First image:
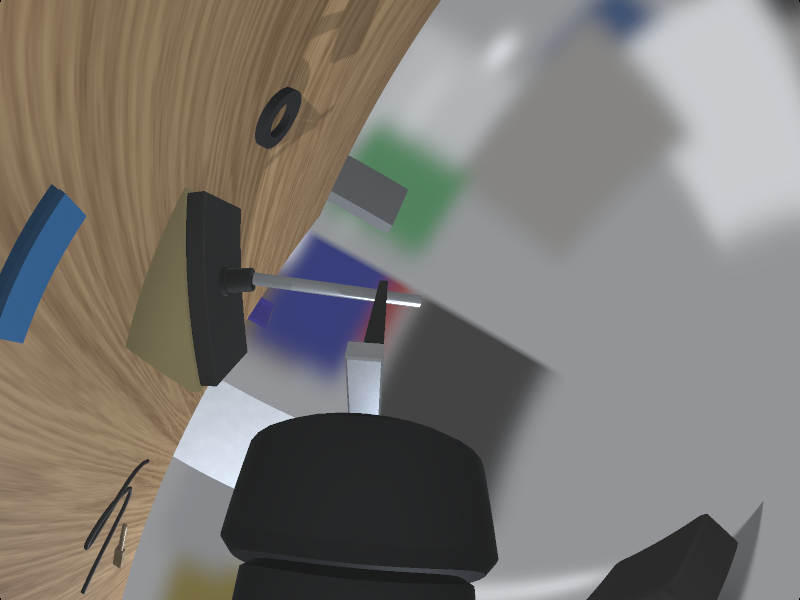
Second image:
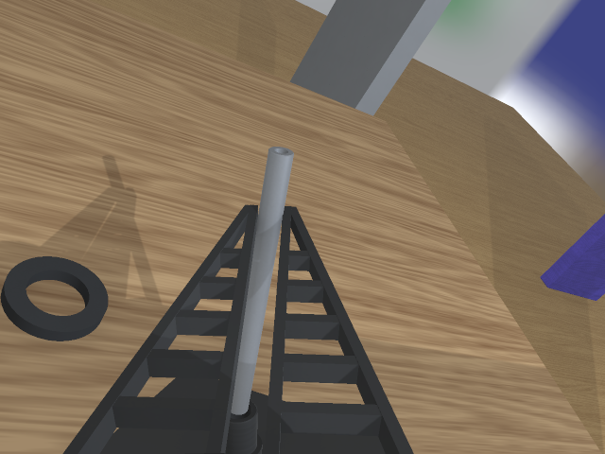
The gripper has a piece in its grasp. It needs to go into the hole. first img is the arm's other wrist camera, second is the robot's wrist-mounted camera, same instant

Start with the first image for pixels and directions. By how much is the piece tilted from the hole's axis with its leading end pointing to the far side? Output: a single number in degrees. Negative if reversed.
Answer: 1

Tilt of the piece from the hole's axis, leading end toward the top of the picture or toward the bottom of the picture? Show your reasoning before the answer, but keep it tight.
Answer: Leading end at x=254, y=278
50 mm back along its center line: x=331, y=289
If it were straight, that would be at x=332, y=276
The difference has a component of 13.2 px toward the bottom of the picture
At about 1.62 px/mm, that's 13.2 / 1.62 = 8.1 mm
Its rear end leans asin(8.1 / 50) = 9° that way, so its leading end points toward the top of the picture
So: up

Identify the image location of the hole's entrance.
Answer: x=253, y=279

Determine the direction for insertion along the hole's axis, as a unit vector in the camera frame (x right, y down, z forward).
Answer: [-0.98, 0.03, -0.19]

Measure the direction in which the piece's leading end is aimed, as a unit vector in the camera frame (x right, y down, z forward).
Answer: [-0.97, -0.13, -0.18]

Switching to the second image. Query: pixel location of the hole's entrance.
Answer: x=238, y=410

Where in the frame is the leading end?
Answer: x=237, y=407

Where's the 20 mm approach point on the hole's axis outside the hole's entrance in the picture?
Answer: x=238, y=366

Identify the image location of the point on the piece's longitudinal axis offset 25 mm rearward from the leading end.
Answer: x=246, y=356

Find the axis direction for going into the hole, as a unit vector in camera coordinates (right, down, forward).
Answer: [-0.04, 0.93, 0.36]

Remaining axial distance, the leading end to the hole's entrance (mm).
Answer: 0.8 mm

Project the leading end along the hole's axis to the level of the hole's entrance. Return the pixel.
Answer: x=237, y=409

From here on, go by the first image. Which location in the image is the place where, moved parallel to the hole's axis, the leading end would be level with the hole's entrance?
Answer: x=253, y=278
